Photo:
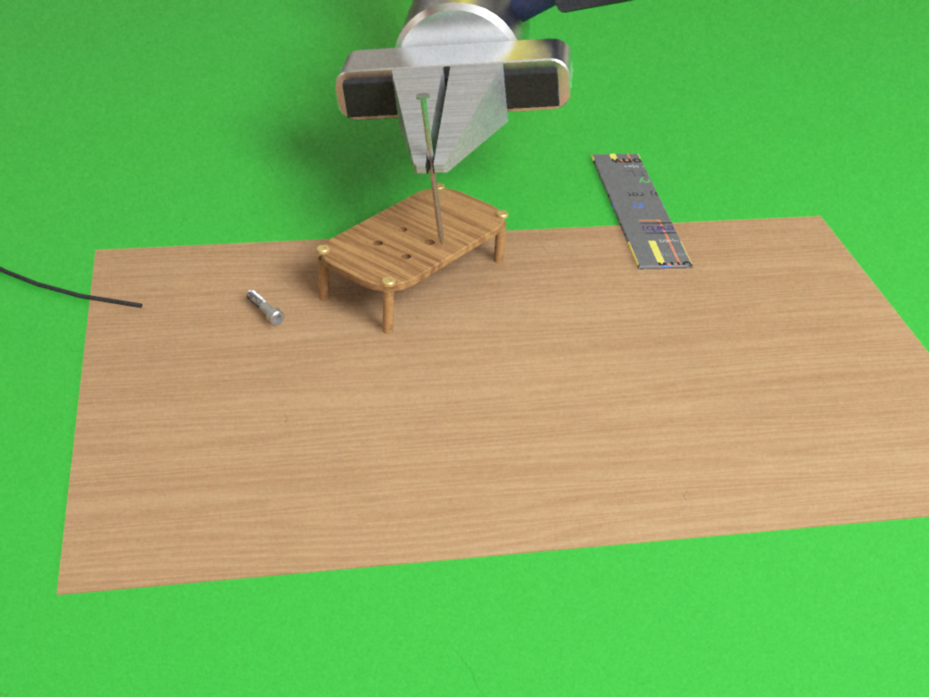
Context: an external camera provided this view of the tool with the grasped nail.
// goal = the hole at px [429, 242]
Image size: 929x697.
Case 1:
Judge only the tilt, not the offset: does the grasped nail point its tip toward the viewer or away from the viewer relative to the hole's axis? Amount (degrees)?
1 degree toward
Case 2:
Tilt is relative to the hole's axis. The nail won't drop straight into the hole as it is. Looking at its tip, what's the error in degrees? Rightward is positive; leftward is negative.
+9°
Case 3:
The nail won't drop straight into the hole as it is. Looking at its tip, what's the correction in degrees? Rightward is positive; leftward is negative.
-9°
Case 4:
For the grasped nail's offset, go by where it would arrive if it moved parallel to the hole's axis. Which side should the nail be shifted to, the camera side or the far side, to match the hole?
The far side, 5 mm.
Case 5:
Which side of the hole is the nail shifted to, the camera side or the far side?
The camera side, 5 mm.
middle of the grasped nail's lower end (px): (441, 245)
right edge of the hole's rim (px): (434, 242)
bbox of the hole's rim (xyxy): [424, 239, 434, 244]
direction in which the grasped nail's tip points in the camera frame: [0.10, 0.83, 0.55]
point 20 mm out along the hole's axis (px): (431, 205)
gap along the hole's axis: 2 mm
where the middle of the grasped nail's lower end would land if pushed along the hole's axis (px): (441, 248)
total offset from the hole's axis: 8 mm
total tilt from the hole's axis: 9 degrees
